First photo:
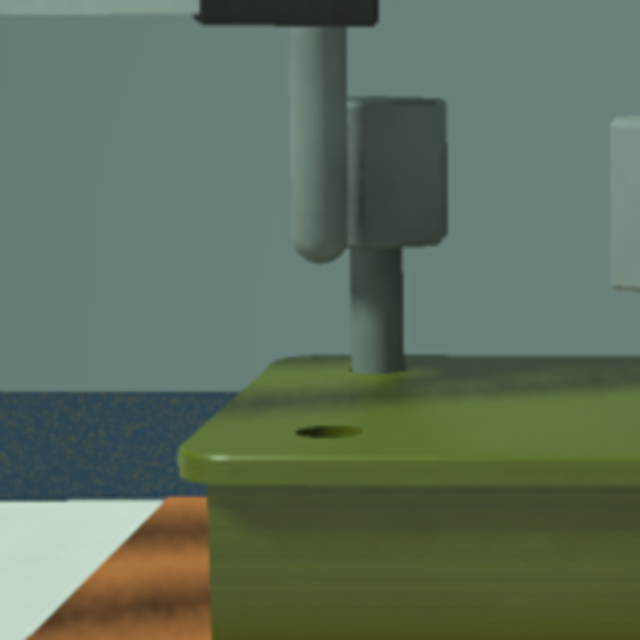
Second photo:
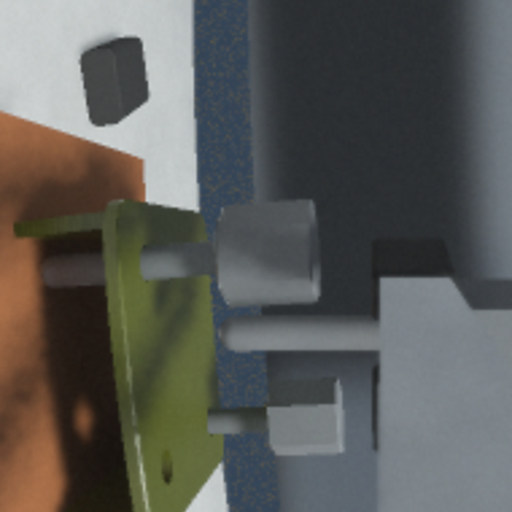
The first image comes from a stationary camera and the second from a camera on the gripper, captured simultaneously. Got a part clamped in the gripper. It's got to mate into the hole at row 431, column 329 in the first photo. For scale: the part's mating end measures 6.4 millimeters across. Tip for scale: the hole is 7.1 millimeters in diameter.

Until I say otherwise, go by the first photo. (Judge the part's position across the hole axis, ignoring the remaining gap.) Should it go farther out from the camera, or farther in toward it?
Farther in toward the camera, 26.9 mm.
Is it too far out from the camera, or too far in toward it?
Too far out from the camera, 26.9 mm.
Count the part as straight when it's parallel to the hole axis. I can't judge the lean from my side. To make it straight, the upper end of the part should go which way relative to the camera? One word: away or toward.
away
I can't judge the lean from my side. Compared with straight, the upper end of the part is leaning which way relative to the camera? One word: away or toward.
toward
